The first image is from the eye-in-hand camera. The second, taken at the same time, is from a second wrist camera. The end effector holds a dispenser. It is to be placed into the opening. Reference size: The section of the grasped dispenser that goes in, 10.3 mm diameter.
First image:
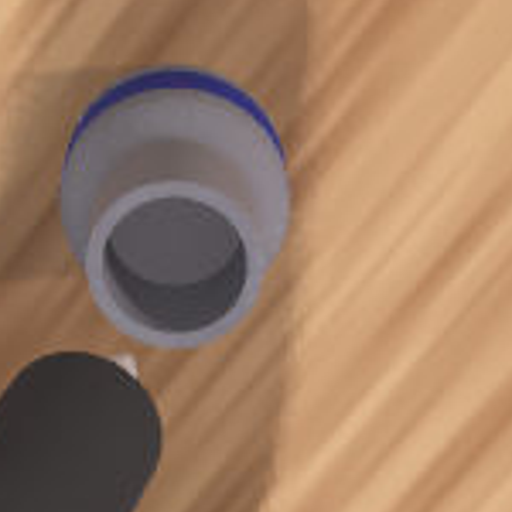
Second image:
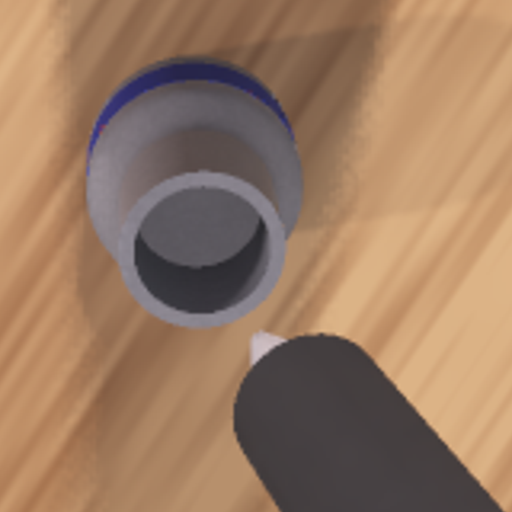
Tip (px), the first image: [124, 363]
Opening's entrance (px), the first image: [174, 265]
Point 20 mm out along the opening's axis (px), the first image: [174, 333]
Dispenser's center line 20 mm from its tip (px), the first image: [69, 447]
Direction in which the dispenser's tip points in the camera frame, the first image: [0.35, -0.24, 0.91]
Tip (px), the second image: [260, 341]
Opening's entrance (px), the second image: [202, 250]
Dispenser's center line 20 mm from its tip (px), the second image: [321, 423]
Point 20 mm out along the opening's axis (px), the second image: [210, 318]
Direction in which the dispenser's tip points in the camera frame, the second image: [-0.39, -0.24, 0.89]
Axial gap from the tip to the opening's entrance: 27.5 mm
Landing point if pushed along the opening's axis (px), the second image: [244, 245]
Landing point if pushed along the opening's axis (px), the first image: [130, 266]
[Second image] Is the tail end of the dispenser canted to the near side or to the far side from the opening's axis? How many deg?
1° to the far side
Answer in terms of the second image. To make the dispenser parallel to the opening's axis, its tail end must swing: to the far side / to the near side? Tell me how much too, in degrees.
1° to the near side
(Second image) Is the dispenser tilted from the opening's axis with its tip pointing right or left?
Left
